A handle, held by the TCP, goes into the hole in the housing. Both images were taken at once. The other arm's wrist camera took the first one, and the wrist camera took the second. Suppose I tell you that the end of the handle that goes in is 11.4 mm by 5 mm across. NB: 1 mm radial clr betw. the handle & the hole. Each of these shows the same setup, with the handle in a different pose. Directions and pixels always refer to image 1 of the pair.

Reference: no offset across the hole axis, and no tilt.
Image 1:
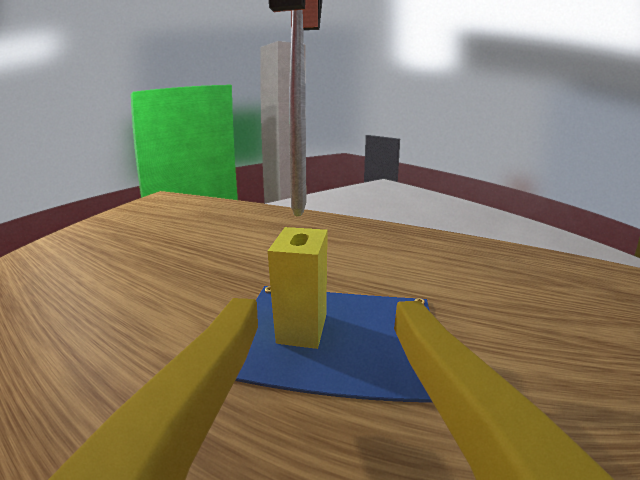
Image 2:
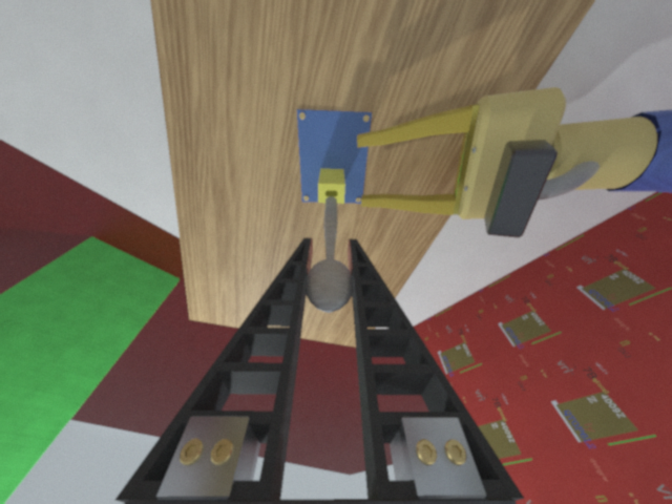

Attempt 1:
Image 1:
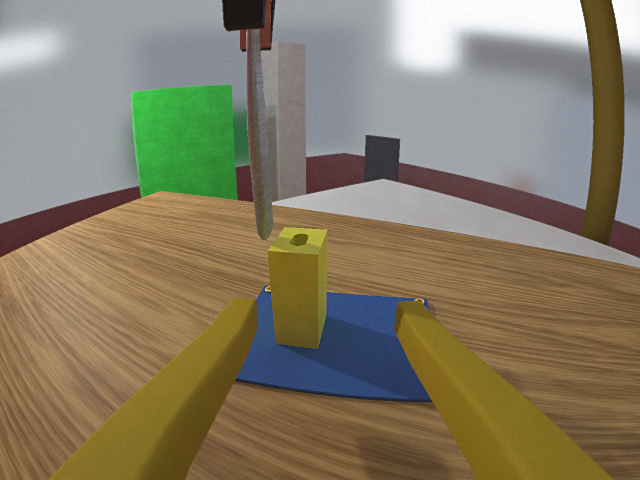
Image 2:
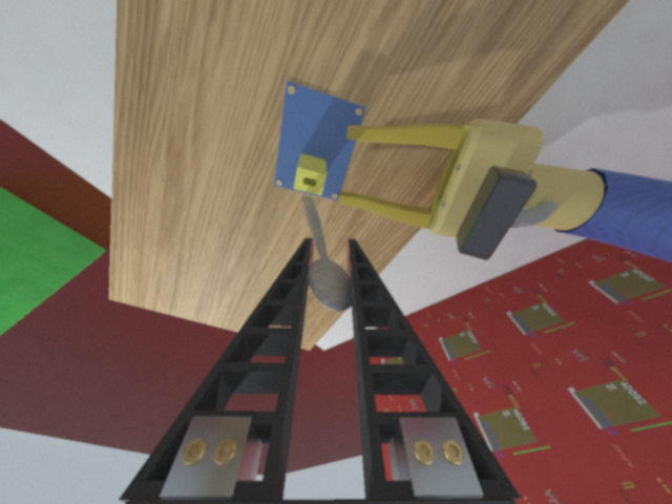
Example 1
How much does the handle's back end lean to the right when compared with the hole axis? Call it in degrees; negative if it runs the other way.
-1

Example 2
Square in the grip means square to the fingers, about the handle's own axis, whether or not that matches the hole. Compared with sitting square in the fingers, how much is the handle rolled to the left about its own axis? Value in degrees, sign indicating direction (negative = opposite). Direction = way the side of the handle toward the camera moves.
17

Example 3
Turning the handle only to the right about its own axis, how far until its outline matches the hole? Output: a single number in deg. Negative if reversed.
3

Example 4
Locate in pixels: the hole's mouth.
(299, 239)

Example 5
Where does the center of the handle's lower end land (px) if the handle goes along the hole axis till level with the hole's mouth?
(266, 237)

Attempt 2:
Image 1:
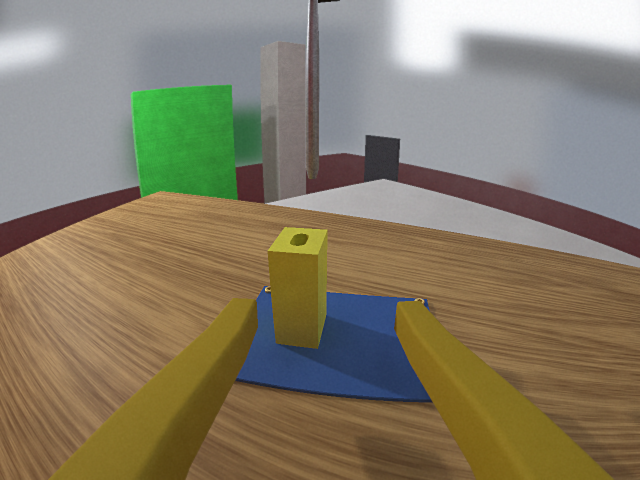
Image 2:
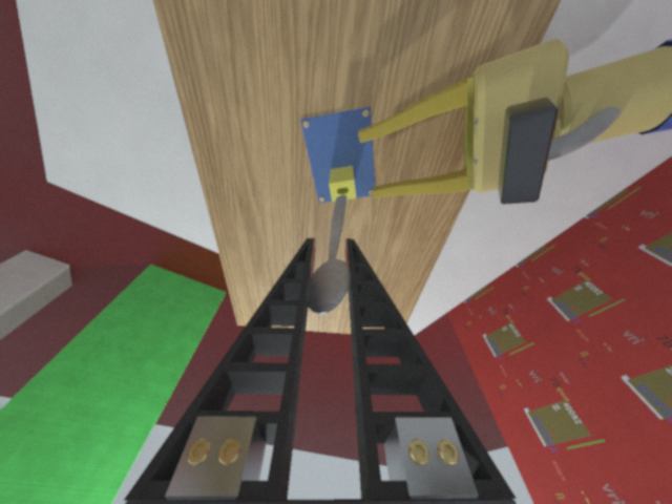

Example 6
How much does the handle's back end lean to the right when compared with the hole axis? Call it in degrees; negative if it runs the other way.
0

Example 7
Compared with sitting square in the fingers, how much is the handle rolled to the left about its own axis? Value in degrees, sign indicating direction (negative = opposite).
-25

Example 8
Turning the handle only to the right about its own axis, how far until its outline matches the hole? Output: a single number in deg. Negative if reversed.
-14

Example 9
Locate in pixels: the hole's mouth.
(299, 239)

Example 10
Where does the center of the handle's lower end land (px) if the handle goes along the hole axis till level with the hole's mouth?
(312, 239)

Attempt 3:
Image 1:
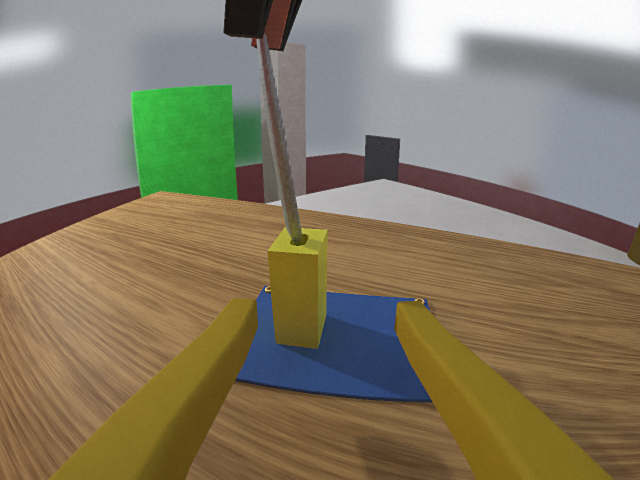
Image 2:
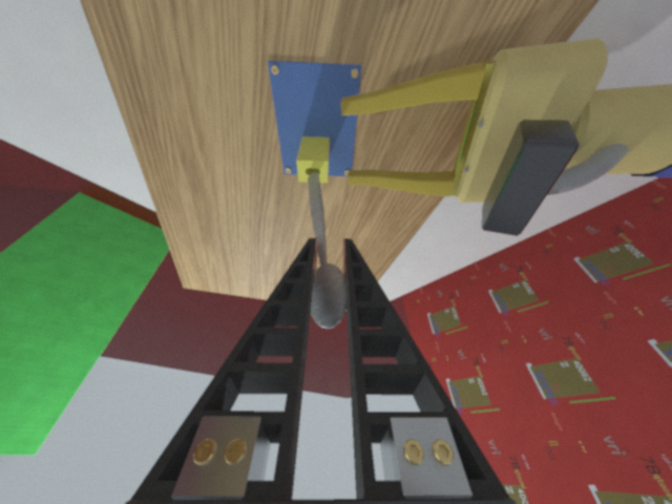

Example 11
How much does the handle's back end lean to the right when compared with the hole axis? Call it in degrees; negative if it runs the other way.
-8

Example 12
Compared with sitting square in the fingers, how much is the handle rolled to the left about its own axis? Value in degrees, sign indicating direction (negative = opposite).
-29

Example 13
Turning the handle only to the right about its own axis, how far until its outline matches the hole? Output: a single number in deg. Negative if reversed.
-30

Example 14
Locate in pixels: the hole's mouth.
(299, 239)

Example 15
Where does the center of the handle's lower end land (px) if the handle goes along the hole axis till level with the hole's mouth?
(295, 239)
